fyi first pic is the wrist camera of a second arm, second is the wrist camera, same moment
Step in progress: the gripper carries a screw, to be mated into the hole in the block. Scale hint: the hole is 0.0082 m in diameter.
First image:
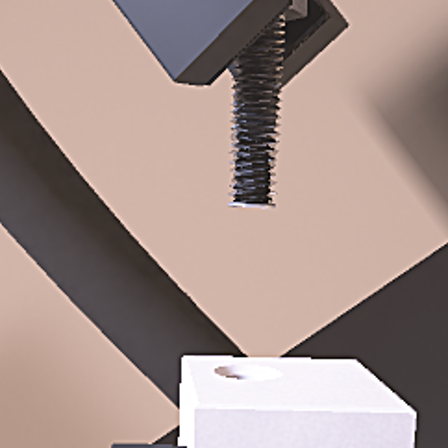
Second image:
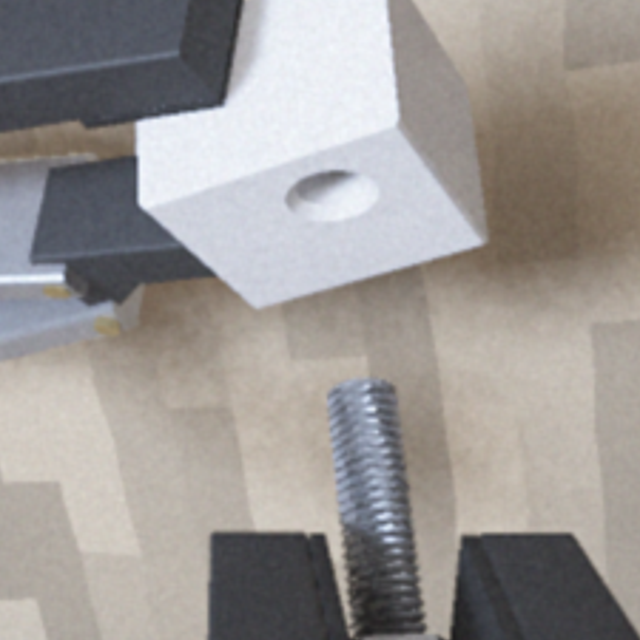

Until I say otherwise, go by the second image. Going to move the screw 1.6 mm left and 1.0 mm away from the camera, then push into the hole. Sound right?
Yes. It's already straight, so go ahead.
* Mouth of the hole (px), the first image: (247,372)
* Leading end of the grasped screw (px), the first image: (251,207)
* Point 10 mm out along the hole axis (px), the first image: (250,311)
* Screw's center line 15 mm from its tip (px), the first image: (255,110)
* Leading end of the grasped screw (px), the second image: (361,391)
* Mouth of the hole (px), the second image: (331,196)
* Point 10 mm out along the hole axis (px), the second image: (337,268)
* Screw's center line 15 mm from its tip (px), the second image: (376,519)
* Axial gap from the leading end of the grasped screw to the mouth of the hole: 26.4 mm
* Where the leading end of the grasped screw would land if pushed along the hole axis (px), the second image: (343,190)
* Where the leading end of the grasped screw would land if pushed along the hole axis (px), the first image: (244,369)
